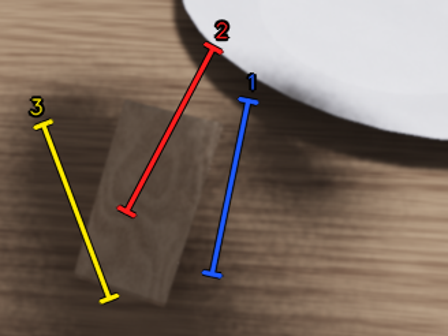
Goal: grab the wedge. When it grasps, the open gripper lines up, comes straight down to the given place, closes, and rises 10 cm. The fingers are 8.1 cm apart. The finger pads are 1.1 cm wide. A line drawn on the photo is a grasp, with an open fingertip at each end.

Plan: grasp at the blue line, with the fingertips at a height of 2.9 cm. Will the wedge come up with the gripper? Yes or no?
No
